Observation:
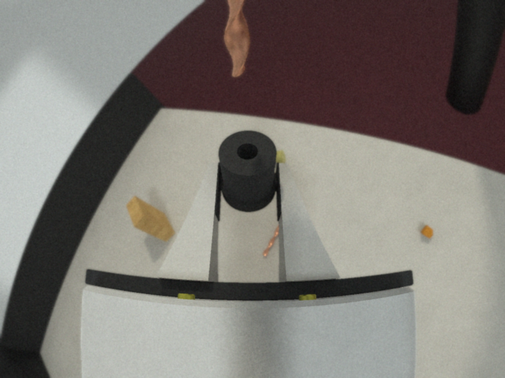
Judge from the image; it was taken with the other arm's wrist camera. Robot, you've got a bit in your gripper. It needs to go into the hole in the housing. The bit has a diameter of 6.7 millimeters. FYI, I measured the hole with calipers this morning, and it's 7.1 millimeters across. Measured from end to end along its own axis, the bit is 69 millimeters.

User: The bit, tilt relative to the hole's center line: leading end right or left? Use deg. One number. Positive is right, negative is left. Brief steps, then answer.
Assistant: Leading end at [238, 71]
20 mm back along its center line: [235, 6]
If it were straight, that would be at [235, 6]
The difference has a component of 0.0 px right
At about 4.18 px/mm, that's 0.0 / 4.18 = 0.0 mm
Its tail end leans asin(0.0 / 20) = 0° that way
=> 0
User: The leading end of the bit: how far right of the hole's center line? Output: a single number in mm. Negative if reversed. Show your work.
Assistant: Leading end at [238, 71], hole at [247, 151]
Gap along the axis ≈ 25.6 mm
Pushed straight in, it lands at [241, 131]
Its miss has a component of 4.7 px left
Scale that way ≈ 2.88 px/mm
Offset = 4.7 / 2.88 = 1.6 mm
=> -1.6
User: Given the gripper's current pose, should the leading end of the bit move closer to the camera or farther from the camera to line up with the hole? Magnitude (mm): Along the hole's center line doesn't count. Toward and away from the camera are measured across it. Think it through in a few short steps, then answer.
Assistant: Leading end at [238, 71], hole at [247, 151]
Gap along the axis ≈ 25.6 mm
Pushed straight in, it lands at [241, 131]
Its miss has a component of 20.5 px farther from the camera
Scale that way ≈ 2.14 px/mm
Offset = 20.5 / 2.14 = 9.6 mm
=> 9.6 mm closer
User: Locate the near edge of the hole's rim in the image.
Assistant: [247, 159]
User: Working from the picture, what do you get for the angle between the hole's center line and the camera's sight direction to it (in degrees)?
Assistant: 39
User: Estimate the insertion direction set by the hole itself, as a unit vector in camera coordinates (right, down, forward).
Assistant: [0.00, 0.50, 0.86]
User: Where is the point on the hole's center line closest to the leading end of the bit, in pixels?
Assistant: [245, 90]
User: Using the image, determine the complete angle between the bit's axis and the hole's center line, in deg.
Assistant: 0
